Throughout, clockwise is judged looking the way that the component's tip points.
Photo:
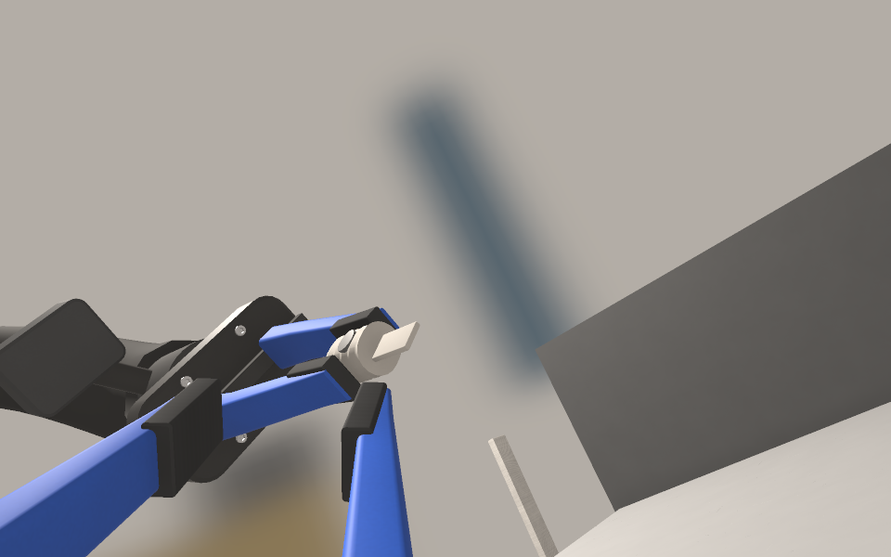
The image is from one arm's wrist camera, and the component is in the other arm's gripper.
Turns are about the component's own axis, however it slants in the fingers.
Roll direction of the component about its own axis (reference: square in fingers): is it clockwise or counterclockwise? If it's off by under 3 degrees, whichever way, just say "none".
clockwise
